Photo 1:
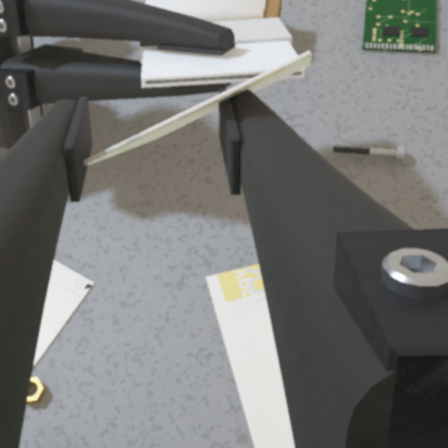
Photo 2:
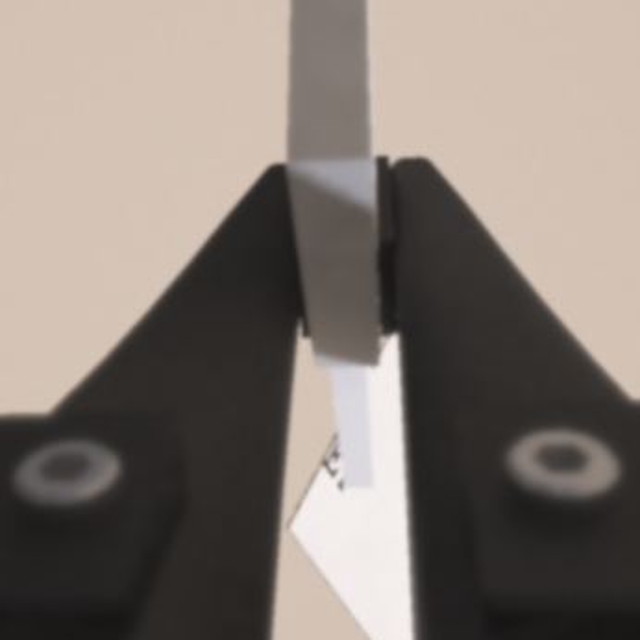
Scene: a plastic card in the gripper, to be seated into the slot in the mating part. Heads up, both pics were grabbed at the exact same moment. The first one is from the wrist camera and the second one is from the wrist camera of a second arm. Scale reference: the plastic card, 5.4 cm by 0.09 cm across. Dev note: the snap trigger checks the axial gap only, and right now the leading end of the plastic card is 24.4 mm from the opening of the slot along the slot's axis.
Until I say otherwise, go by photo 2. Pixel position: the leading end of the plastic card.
(360, 388)
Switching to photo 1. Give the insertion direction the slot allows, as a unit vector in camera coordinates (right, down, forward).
[0.07, -0.44, 0.90]
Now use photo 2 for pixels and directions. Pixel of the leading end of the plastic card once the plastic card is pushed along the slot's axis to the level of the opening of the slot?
(354, 308)
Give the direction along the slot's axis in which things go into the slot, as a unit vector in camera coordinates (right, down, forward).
[-0.10, -0.54, -0.83]
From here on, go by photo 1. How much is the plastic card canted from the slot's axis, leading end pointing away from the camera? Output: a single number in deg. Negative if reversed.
21
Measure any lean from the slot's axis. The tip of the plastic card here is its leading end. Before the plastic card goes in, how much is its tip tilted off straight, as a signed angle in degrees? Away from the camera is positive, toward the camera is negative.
+21°
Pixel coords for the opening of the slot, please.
(222, 78)
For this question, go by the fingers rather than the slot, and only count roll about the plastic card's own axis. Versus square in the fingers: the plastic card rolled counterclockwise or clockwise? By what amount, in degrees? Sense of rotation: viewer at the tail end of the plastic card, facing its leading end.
23 deg counterclockwise
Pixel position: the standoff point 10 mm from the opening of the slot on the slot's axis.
(225, 87)
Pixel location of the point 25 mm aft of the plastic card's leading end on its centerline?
(219, 105)
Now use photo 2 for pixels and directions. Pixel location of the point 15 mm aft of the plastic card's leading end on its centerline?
(391, 441)
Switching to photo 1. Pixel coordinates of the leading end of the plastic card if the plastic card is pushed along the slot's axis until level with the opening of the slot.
(222, 78)
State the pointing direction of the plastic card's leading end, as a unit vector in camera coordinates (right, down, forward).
[0.28, -0.13, 0.95]
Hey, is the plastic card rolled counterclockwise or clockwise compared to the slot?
counterclockwise
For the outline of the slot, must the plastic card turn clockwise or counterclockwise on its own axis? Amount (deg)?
25 deg clockwise
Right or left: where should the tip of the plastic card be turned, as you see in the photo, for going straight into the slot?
left
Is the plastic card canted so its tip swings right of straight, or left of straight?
Right
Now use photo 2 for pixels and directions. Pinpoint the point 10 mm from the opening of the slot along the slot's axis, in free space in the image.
(358, 343)
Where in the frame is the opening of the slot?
(356, 308)
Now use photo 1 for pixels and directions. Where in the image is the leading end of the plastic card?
(229, 102)
